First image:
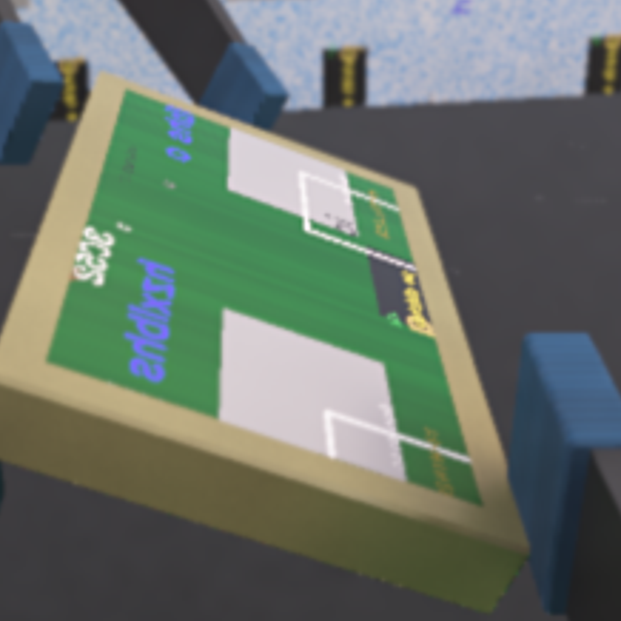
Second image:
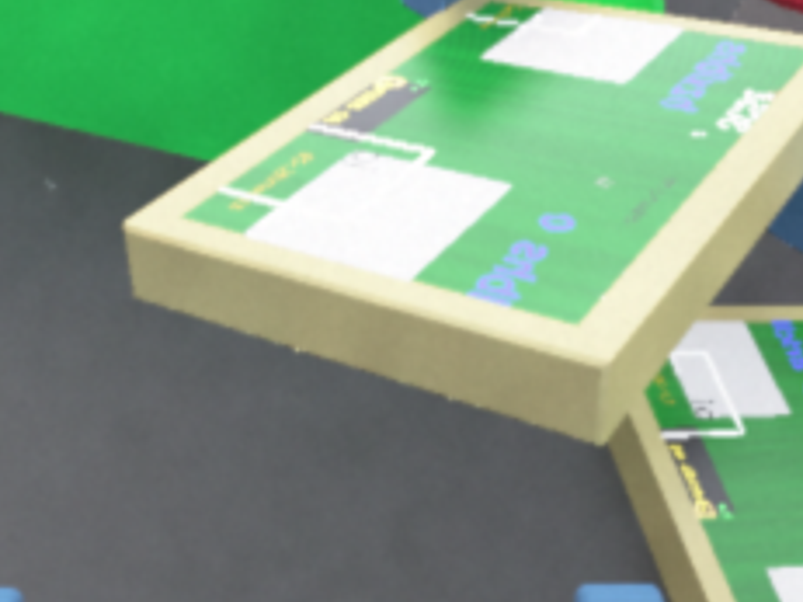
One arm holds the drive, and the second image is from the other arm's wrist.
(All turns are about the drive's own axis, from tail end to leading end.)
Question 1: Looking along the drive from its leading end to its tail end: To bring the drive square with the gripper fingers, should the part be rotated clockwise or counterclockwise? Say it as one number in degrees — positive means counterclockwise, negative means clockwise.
-22.7
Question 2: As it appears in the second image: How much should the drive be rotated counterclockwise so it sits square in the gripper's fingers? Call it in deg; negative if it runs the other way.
-22.7
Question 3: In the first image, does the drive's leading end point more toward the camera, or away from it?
away
